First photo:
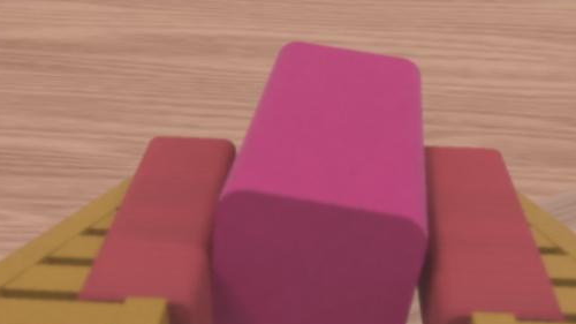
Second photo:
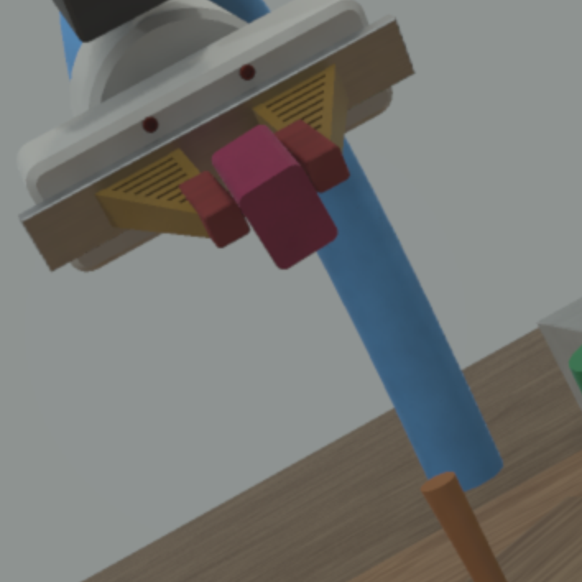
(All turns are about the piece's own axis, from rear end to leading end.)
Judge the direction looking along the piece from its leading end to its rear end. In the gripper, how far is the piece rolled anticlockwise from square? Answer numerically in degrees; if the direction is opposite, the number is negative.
6.0
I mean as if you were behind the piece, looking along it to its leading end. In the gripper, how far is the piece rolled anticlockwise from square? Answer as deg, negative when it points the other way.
-6.0
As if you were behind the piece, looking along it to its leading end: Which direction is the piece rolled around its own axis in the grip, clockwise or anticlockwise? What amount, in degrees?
clockwise, 6.0°
